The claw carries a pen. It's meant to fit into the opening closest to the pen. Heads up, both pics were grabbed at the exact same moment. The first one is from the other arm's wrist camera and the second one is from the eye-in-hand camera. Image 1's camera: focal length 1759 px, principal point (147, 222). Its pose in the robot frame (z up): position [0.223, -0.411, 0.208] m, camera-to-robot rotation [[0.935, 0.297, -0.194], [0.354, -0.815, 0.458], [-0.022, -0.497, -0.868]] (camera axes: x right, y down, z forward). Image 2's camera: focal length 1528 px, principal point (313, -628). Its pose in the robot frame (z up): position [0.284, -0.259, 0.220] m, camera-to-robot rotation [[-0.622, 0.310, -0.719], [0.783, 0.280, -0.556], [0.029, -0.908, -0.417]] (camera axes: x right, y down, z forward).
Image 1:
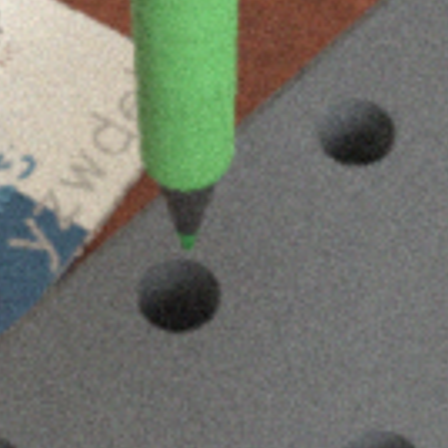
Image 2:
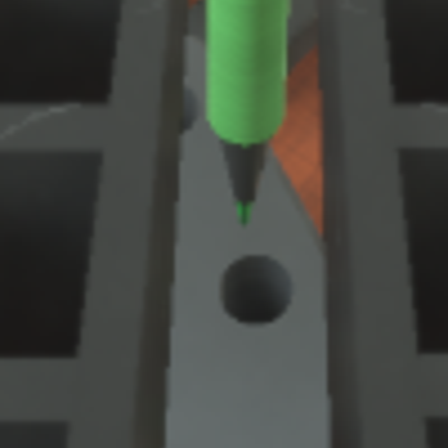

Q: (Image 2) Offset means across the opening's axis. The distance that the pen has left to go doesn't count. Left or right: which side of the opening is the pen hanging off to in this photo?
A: left
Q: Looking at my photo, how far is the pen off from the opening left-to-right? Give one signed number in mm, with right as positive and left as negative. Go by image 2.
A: -1 mm
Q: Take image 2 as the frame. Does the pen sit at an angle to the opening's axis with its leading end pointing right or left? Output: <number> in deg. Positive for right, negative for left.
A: 0
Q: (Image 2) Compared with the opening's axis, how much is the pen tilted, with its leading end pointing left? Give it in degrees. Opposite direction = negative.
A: 0
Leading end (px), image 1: (187, 247)
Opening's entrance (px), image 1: (178, 295)
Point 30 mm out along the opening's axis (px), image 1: (176, 136)
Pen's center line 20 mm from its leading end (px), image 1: (185, 134)
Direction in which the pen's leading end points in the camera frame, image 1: [0.03, 0.50, 0.87]
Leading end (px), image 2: (244, 222)
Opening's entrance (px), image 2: (256, 289)
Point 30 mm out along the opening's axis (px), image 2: (259, 107)
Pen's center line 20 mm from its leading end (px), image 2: (246, 95)
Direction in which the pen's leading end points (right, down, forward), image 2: [-0.03, 0.91, 0.41]
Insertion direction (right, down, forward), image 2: [-0.03, 0.91, 0.42]
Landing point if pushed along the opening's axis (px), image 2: (243, 293)
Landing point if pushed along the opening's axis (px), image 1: (187, 306)
